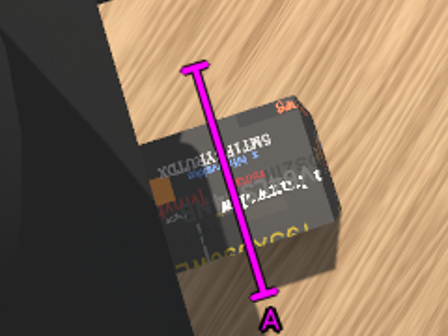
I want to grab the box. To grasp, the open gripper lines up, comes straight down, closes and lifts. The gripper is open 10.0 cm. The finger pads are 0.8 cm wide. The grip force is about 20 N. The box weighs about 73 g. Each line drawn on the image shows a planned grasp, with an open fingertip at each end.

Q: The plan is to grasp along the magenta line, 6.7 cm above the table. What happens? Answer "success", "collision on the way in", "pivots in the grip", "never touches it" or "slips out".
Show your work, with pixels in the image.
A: Open fingertips: [194, 67] and [264, 294]
Way in: clear.
The fingers overlap it by 0.8 cm from their tips.
Width at the pads: 5.4 cm
Once gripped, the pads press on it head-on.
Weight: about 73 g
Center of mass: [249, 183], 0.2 cm horizontally from the middle of where it's gripped
The pads can hold that.
Answer: success
